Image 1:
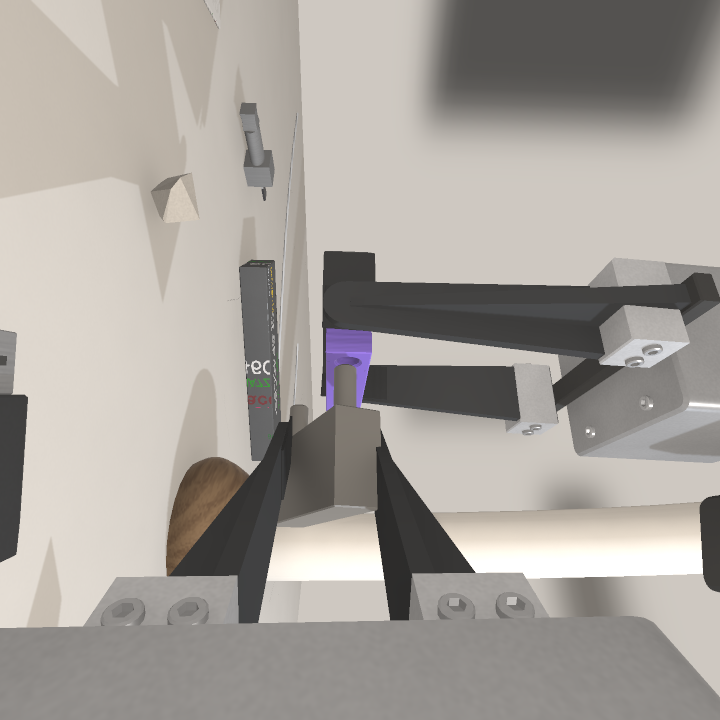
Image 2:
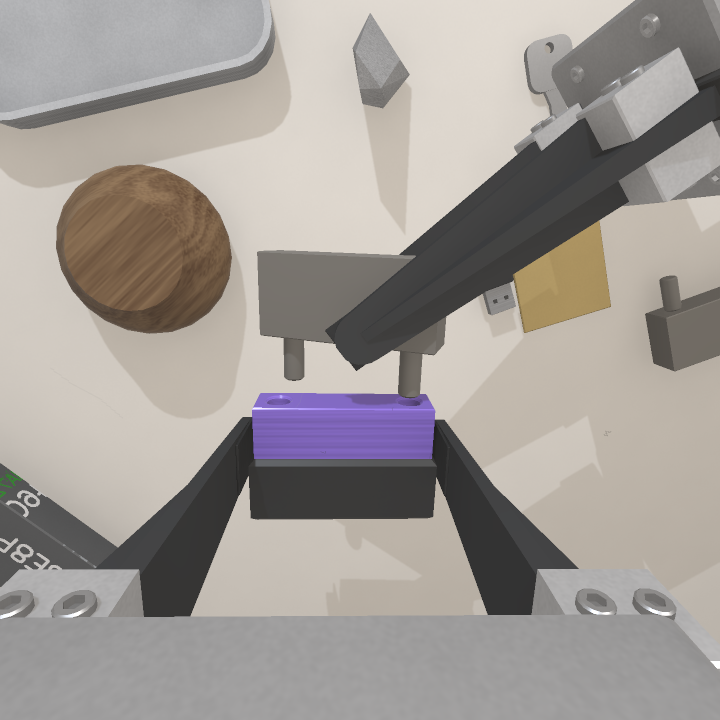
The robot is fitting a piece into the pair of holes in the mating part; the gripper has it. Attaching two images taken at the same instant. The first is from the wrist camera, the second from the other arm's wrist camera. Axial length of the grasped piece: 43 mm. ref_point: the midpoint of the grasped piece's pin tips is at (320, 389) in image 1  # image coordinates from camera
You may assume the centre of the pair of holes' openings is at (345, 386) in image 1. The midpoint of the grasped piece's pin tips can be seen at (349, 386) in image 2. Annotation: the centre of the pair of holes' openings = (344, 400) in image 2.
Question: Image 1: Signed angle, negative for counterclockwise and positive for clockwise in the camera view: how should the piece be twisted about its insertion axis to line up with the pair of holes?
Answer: -23.3°
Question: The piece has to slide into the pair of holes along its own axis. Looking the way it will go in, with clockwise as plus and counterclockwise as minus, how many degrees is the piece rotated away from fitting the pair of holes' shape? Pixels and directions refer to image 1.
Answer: +23.3°
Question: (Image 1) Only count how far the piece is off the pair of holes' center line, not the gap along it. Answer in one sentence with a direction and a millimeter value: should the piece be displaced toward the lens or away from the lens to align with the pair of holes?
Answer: It should be displaced 2 mm away from the lens.
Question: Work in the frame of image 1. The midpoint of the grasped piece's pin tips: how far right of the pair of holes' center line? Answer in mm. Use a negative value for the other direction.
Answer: -9
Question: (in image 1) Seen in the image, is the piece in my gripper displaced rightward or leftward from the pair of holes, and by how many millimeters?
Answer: Leftward, 9 mm
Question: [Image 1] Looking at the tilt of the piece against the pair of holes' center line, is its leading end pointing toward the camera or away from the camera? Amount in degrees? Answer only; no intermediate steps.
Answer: 0.0°
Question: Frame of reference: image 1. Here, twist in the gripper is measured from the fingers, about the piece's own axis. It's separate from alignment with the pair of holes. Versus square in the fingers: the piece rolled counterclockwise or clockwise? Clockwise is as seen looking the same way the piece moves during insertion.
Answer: clockwise
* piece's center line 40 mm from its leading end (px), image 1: (316, 509)
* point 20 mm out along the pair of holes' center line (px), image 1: (345, 442)
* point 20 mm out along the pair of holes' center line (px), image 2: (345, 338)
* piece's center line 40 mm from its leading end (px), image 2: (351, 263)
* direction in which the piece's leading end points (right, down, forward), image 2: [-0.03, 0.96, 0.26]
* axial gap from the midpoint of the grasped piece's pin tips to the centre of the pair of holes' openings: 2 mm
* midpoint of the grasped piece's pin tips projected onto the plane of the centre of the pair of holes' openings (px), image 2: (348, 391)
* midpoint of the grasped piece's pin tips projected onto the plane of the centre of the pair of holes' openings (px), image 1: (320, 384)
